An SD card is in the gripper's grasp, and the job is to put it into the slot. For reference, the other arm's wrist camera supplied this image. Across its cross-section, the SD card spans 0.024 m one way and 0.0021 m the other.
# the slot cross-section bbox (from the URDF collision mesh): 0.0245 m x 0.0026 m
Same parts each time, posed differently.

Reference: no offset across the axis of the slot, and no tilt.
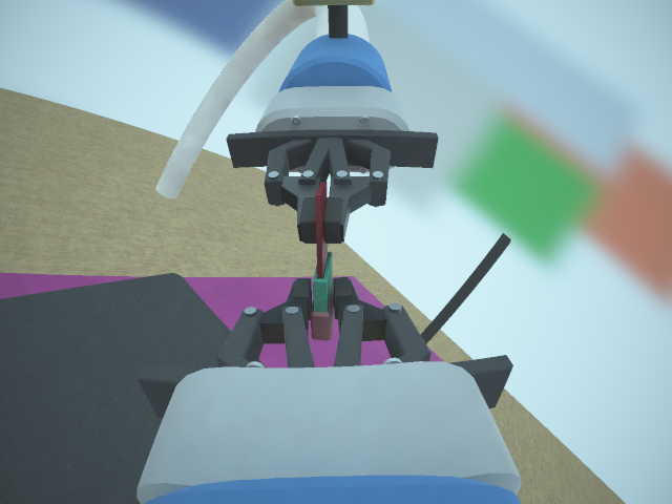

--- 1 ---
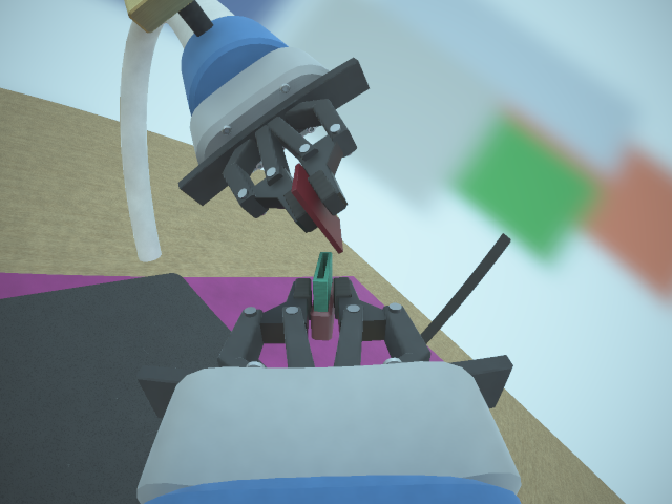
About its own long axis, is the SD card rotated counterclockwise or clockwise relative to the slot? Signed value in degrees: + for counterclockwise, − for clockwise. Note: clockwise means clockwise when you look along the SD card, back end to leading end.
2.0
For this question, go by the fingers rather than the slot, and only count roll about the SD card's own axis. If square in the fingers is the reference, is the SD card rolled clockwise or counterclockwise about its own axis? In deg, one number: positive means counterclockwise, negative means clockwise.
-12.4
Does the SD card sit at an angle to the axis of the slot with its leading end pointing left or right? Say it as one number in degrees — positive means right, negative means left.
30.9
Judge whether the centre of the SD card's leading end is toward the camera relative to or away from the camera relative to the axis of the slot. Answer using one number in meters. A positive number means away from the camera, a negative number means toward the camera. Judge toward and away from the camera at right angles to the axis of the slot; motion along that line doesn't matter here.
0.006
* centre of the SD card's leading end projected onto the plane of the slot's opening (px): [339, 258]
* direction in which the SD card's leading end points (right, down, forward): [0.51, 0.67, 0.54]

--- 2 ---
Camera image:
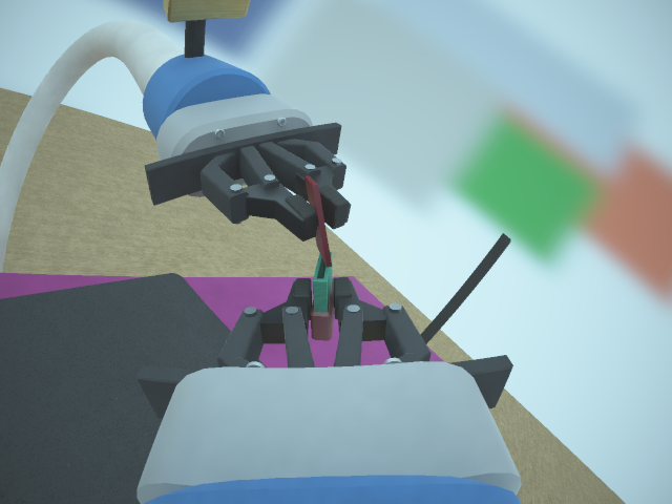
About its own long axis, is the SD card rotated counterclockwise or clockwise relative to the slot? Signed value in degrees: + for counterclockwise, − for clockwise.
15.6
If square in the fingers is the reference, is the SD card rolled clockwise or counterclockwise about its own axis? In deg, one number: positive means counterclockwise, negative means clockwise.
-26.2
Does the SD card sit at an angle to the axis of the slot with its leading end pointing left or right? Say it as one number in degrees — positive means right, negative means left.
8.2
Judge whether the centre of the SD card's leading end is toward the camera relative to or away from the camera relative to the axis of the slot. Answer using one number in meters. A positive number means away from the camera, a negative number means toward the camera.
0.002
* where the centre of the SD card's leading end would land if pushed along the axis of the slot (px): [324, 262]
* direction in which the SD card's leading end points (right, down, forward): [0.15, 0.91, 0.38]

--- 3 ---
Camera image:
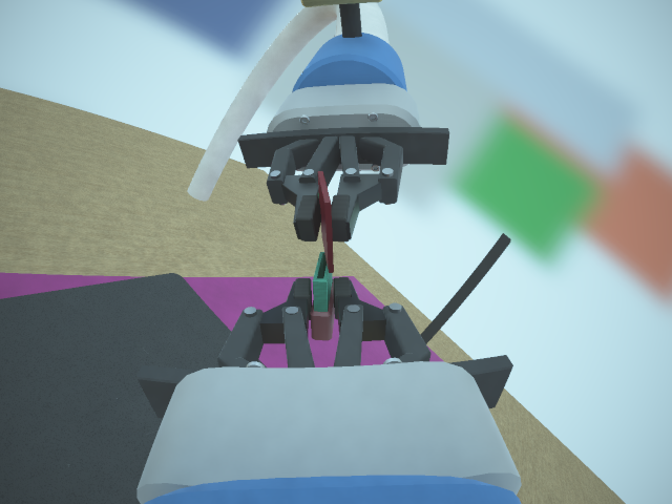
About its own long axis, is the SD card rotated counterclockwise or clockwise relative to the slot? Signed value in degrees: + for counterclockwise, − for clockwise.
11.2
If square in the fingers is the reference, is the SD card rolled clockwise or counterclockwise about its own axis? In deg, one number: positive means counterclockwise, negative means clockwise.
16.3
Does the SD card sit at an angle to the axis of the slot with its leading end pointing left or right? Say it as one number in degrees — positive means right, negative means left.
1.9
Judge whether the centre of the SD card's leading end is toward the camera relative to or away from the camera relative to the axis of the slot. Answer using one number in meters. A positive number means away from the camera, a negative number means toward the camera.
0.003
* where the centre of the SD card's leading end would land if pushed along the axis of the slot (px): [327, 261]
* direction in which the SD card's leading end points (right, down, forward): [0.03, 0.77, 0.64]

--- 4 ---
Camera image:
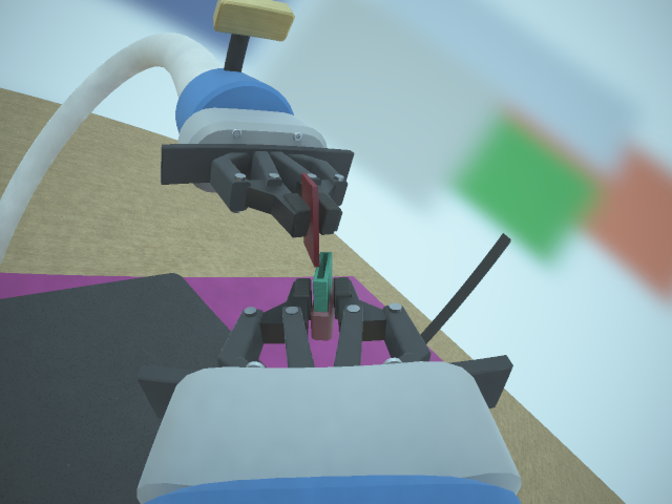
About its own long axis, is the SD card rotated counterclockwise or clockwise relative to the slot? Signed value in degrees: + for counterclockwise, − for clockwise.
18.2
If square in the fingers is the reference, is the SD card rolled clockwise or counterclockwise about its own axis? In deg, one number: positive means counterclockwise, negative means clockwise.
-17.8
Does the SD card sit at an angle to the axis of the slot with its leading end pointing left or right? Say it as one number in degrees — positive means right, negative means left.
-0.4
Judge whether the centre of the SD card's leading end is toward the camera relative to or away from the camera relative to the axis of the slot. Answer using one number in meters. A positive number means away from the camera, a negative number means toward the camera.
0.005
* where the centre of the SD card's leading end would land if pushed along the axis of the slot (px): [311, 260]
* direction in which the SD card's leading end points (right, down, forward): [-0.01, 0.90, 0.43]

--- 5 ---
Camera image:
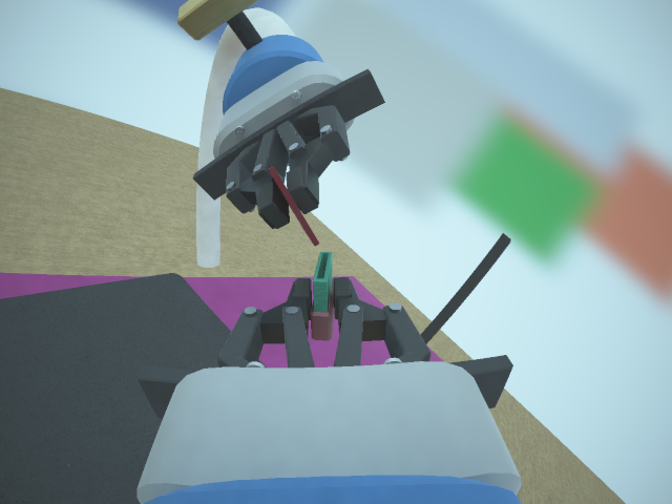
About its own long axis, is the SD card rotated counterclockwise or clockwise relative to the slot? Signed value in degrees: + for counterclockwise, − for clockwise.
18.0
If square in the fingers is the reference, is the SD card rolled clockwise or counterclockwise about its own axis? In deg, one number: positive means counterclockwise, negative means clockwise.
18.0
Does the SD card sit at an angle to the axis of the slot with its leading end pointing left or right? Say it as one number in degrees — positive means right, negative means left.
28.3
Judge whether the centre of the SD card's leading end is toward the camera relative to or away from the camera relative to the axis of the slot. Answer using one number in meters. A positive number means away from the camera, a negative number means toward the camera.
-0.001
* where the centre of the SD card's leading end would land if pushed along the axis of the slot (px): [313, 265]
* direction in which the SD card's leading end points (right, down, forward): [0.48, 0.82, 0.32]

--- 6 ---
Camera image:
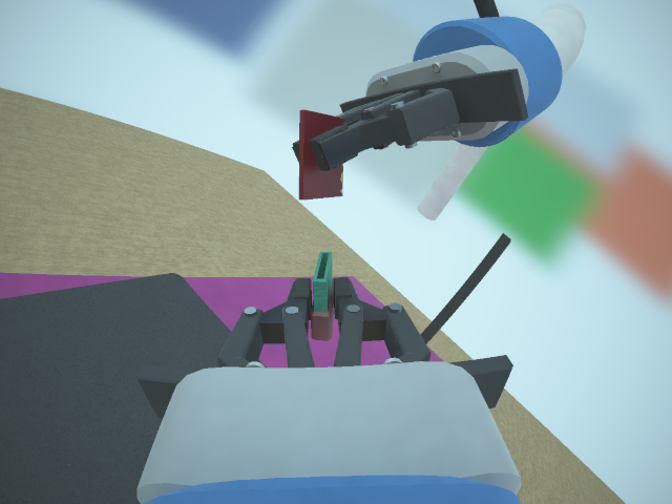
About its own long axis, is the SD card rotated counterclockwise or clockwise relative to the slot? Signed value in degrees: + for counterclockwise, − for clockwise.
-32.9
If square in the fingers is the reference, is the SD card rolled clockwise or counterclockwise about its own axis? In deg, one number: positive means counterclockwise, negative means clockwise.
21.0
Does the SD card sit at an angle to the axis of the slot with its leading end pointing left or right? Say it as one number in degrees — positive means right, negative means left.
-1.5
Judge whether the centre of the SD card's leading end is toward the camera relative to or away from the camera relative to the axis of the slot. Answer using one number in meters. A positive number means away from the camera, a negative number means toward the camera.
0.000
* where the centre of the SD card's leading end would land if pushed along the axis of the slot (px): [323, 264]
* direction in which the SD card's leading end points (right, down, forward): [-0.01, 0.97, 0.24]

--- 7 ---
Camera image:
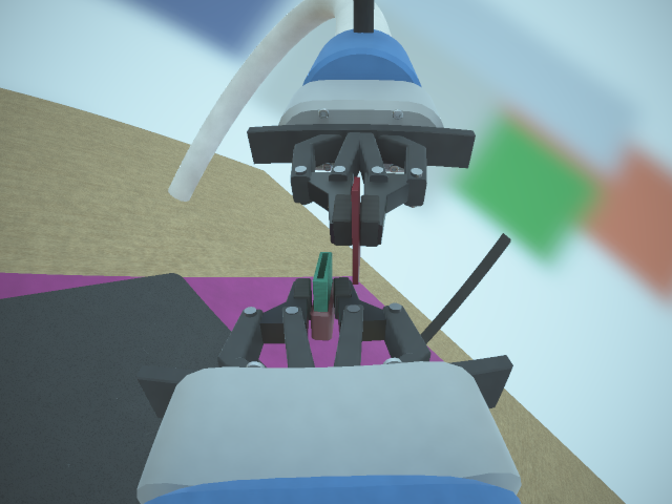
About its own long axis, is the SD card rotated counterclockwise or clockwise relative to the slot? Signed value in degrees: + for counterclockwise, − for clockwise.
-2.1
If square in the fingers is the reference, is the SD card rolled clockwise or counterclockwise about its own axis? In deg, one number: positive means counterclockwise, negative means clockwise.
0.0
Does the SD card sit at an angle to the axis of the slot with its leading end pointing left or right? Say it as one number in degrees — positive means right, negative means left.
1.4
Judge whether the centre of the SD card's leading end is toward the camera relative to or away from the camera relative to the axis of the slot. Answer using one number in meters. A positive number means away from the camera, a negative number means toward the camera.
-0.013
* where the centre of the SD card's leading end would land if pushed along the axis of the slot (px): [356, 279]
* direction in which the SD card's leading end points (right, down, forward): [0.03, 0.92, 0.39]
